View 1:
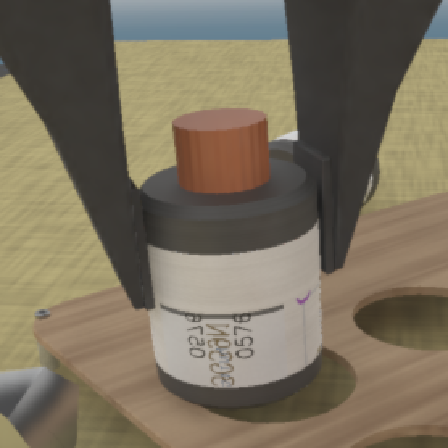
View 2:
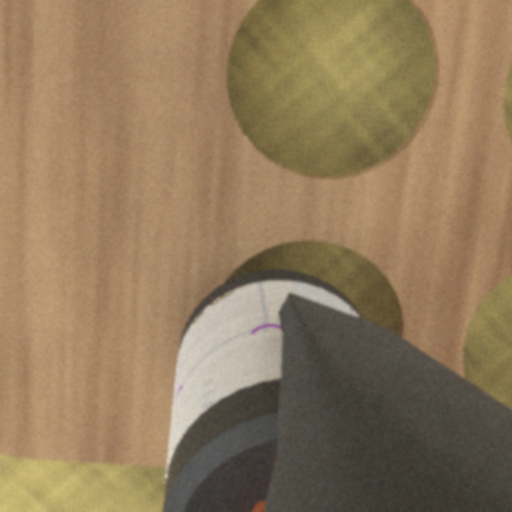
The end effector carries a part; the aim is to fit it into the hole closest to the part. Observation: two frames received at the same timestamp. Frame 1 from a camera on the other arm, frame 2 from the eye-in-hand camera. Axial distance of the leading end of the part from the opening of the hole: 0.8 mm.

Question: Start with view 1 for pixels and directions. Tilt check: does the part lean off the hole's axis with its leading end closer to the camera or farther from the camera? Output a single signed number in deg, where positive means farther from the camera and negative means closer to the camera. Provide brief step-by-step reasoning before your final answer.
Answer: Leading end at (240, 370)
50 mm back along its center line: (222, 149)
If it were straight, that would be at (231, 148)
The difference has a component of 0.7 px closer to the camera
At about 1.29 px/mm, that's 0.7 / 1.29 = 0.5 mm
Its rear end leans asin(0.5 / 50) = 1° that way, so its leading end points farther from the camera
Answer: 1

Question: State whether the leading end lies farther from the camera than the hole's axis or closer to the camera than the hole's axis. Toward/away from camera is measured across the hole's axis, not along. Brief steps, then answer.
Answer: View 1: leading end at (240, 370), hole at (271, 377)
View 2: leading end at (273, 353), hole at (305, 333)
Let g be the gap along the axis, d the offset away from view 1's camera, and s the offset to the right in view 1
s ≈ -6.8 mm
In view 1 it looks 1.7 mm out along the axis: 0.87 g + 0.49 d + 0.01 s = 1.7
In view 2 it looks 1.9 mm out along the axis: 0.49 g - 0.74 d - 0.47 s = 1.9
Solving: g = 0.8 mm, d = 2.3 mm
Answer: farther
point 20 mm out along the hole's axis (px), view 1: (269, 295)
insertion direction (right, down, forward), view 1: [0.03, 0.89, 0.46]
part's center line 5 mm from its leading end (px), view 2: (276, 368)
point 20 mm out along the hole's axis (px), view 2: (325, 394)
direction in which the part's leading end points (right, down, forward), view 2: [0.02, -0.23, 0.97]
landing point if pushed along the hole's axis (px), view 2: (273, 351)
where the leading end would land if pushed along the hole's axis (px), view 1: (240, 373)
